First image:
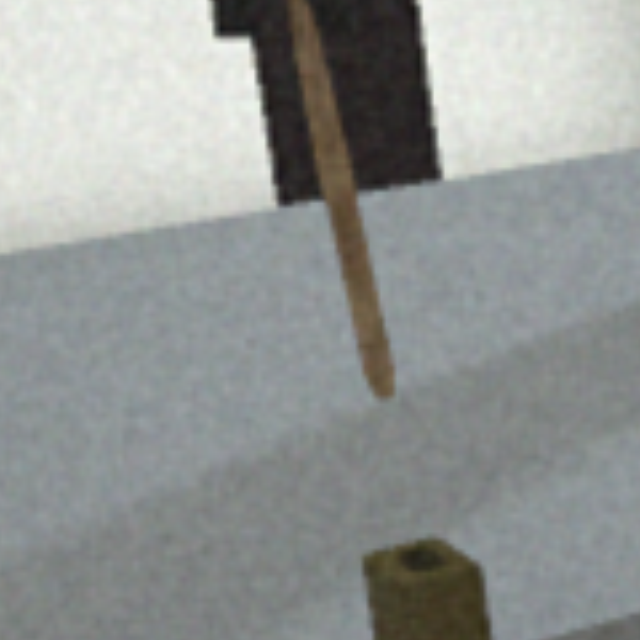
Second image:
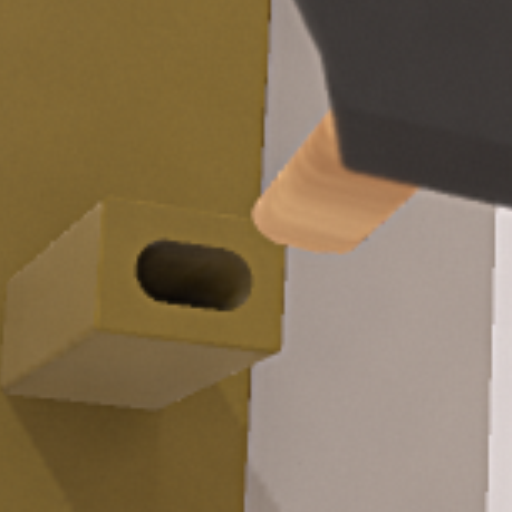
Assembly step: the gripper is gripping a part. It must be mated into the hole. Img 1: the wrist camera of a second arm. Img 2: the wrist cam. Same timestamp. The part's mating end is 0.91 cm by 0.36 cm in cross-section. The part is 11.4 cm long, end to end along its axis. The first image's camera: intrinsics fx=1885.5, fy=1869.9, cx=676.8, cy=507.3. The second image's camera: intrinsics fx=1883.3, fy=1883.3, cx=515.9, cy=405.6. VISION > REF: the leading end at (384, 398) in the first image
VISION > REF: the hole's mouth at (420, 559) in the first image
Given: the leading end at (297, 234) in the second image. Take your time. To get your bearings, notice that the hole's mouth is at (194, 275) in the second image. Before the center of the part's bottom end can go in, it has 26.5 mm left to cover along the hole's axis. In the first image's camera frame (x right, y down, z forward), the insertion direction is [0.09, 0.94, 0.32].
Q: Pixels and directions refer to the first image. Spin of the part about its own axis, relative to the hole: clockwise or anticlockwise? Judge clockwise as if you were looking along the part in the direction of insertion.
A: clockwise
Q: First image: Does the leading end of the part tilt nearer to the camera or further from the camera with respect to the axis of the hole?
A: nearer
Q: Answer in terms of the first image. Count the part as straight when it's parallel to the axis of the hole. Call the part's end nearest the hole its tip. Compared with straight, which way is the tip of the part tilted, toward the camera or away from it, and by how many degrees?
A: Toward the camera, 9°
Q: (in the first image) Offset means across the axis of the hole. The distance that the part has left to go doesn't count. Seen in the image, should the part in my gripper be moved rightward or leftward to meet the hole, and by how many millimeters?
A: Rightward, 1.8 mm
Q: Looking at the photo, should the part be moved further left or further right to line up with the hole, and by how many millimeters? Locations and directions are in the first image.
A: Further right, 1.8 mm
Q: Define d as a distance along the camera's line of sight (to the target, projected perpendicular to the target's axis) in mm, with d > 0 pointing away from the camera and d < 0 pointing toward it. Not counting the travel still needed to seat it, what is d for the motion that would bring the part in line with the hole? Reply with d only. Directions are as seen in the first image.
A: 0.8
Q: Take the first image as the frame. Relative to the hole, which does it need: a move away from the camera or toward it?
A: away
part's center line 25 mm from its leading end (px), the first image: (348, 232)
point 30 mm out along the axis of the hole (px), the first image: (393, 372)
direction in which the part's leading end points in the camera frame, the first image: [0.18, 0.97, 0.19]
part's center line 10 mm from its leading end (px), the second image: (323, 206)
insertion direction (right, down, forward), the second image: [-0.47, 0.14, 0.87]
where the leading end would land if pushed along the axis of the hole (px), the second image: (195, 296)
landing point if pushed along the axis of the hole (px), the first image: (408, 563)
